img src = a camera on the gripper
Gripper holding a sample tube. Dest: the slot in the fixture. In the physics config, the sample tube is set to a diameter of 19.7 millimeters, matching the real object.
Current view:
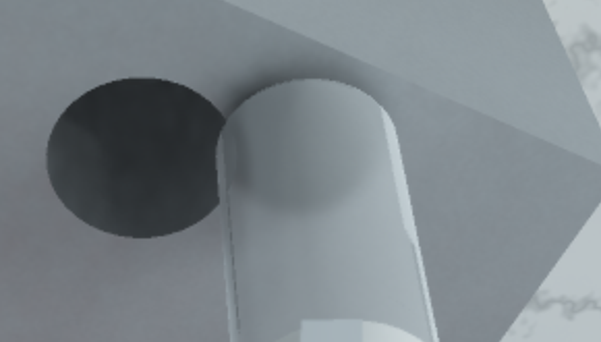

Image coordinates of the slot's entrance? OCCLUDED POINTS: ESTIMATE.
(142, 160)

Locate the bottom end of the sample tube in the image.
(306, 148)

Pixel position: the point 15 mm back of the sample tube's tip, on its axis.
(319, 238)

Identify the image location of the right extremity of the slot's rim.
(236, 149)

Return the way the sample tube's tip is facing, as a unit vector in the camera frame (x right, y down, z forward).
[-0.11, -0.69, 0.72]

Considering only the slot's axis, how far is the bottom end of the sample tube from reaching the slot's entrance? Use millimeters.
1 mm

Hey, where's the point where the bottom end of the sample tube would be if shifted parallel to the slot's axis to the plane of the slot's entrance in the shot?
(305, 143)

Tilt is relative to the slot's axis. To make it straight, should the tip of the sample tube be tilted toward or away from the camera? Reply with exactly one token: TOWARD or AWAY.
AWAY
